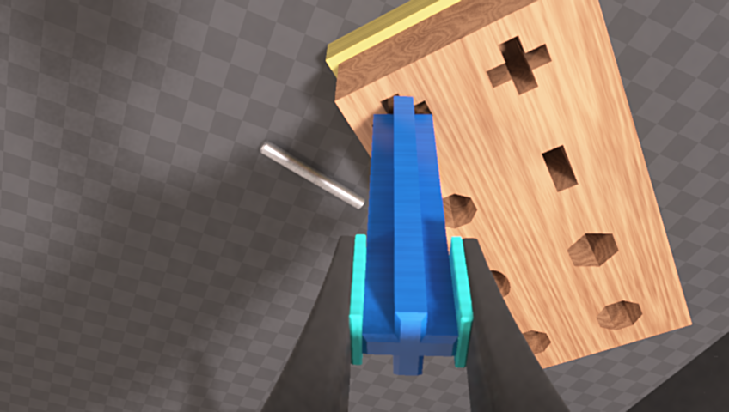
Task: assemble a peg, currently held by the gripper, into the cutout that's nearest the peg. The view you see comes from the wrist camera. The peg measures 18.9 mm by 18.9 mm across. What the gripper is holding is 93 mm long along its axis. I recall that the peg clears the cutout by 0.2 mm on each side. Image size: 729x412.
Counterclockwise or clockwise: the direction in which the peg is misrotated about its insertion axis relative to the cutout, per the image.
clockwise
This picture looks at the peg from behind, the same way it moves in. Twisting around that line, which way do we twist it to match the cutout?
Counterclockwise.
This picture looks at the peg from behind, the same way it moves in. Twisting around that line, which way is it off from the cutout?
Clockwise.
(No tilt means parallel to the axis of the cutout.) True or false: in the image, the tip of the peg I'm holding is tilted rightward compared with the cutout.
True
